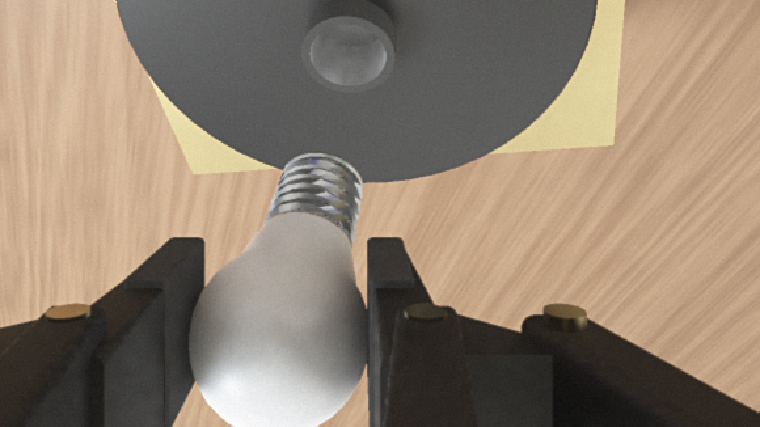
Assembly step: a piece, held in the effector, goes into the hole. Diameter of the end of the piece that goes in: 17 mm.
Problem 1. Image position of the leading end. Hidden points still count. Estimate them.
(322, 181)
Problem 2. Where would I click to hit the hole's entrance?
(347, 56)
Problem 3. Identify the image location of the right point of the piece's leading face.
(360, 189)
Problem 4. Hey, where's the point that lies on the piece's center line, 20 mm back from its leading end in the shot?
(301, 259)
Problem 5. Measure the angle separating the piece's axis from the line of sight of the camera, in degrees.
45
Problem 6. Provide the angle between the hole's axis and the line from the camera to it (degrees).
36
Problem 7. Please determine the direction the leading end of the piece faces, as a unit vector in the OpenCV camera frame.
[0.15, -0.55, 0.82]
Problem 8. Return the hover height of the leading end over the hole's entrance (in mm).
36.5
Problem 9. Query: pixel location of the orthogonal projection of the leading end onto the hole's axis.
(332, 165)
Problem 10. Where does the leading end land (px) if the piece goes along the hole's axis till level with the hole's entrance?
(340, 71)
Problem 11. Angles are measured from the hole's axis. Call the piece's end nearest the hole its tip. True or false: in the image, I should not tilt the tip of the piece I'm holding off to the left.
False
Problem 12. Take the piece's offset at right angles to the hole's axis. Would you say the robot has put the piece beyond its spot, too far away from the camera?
Yes
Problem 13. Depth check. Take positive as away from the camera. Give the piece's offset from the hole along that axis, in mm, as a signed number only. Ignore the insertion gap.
+4.8
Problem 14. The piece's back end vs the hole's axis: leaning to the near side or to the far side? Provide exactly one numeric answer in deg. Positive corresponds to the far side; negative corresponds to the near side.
-3
